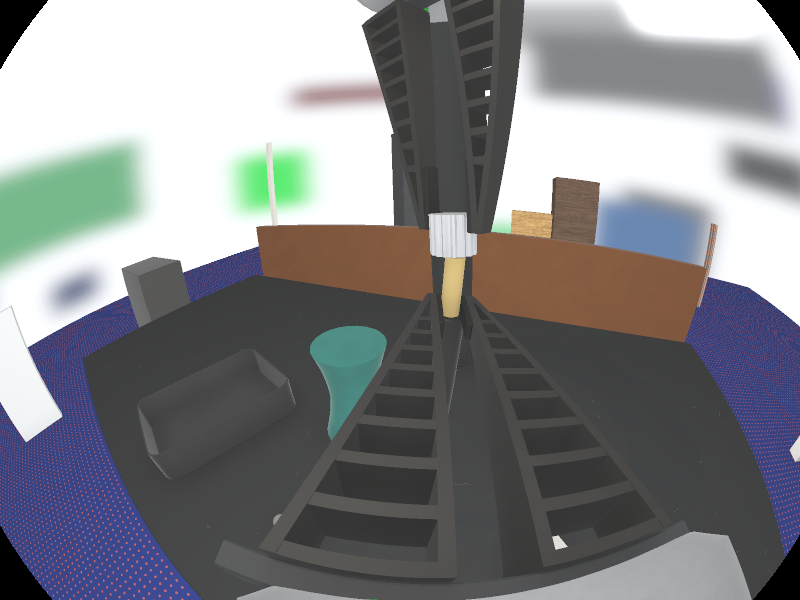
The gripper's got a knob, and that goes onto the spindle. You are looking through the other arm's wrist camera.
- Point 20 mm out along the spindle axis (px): [459, 210]
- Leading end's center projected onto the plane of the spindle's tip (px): [453, 256]
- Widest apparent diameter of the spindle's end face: 20 px
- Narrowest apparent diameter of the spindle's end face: 5 px

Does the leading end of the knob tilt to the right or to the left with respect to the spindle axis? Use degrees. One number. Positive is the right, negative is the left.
6.1

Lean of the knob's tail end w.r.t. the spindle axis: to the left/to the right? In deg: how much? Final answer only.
Left, 6.1 degrees
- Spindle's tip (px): [455, 255]
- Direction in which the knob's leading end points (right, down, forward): [0.06, 0.94, 0.33]
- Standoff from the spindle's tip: 1.7 mm
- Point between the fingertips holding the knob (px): [452, 230]

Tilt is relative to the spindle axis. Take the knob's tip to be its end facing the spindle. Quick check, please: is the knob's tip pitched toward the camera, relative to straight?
Yes

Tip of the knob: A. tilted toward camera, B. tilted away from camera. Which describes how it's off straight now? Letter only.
A
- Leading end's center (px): [453, 253]
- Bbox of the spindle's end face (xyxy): [445, 253, 465, 258]
